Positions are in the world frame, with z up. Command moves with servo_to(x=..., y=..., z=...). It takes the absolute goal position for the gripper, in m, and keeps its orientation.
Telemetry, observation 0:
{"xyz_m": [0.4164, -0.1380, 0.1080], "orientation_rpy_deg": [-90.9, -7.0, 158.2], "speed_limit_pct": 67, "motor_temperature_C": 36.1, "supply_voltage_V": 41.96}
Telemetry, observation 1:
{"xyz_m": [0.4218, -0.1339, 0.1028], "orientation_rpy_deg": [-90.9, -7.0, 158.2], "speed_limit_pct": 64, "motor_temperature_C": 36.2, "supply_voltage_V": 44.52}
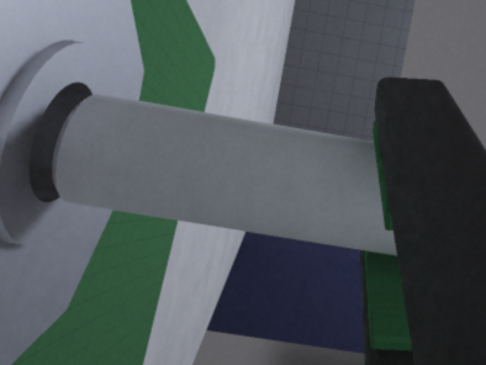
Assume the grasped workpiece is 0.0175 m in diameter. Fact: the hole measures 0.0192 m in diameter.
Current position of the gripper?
[0.4218, -0.1339, 0.1028]
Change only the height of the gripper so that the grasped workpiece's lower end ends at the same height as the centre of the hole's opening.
servo_to(x=0.4218, y=-0.1339, z=0.1007)
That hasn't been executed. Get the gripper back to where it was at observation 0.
servo_to(x=0.4164, y=-0.1380, z=0.1080)
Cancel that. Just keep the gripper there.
servo_to(x=0.4218, y=-0.1339, z=0.1028)
